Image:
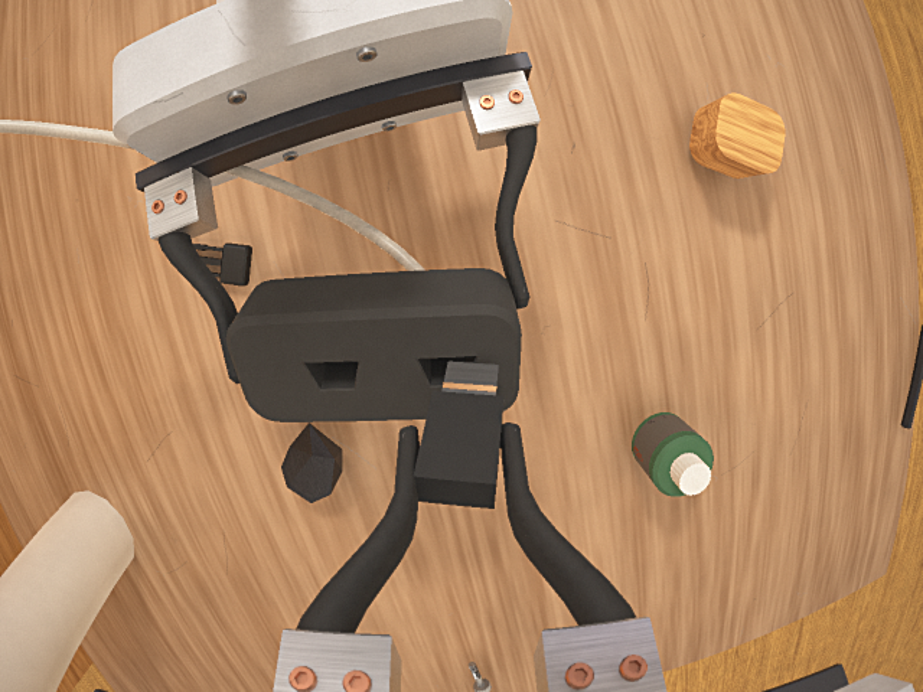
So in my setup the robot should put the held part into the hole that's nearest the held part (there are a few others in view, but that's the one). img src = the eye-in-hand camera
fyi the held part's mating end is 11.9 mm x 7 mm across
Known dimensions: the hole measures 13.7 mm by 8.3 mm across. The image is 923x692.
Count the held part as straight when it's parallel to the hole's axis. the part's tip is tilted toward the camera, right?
yes
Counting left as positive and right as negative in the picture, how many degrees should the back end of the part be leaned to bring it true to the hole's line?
-9°
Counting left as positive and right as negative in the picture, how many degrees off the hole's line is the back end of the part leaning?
9°
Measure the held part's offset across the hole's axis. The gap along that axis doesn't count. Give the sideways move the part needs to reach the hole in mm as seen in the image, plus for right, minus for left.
-6.2 mm
